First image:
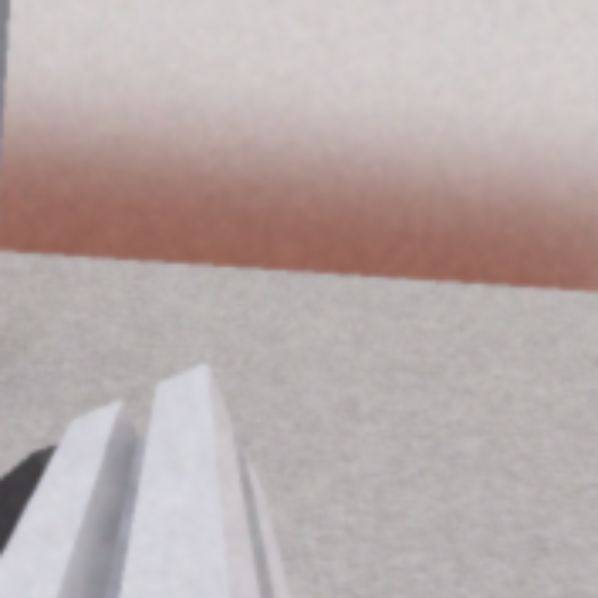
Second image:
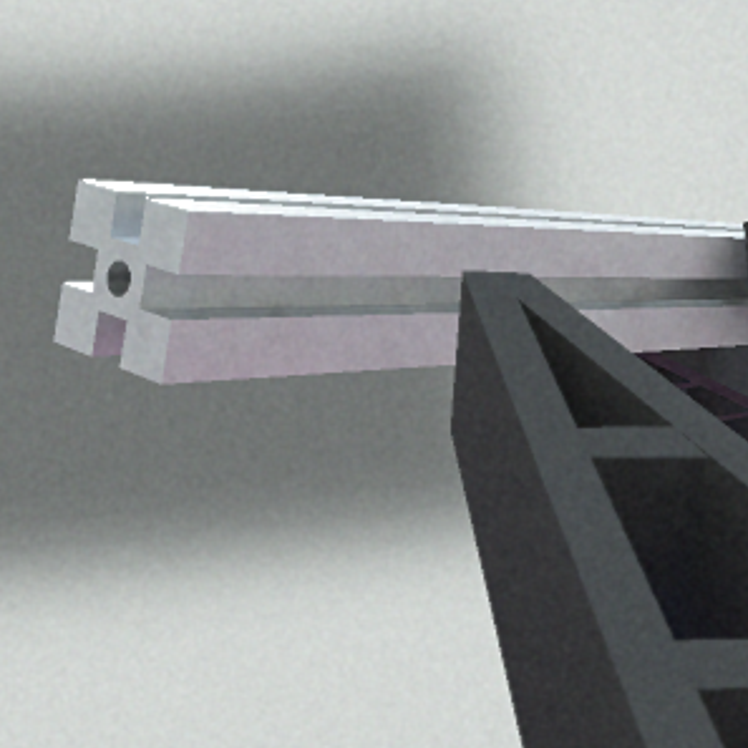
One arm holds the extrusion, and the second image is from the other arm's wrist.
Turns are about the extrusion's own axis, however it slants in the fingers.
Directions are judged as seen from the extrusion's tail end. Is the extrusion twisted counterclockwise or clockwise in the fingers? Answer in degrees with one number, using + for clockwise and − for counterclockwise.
-24
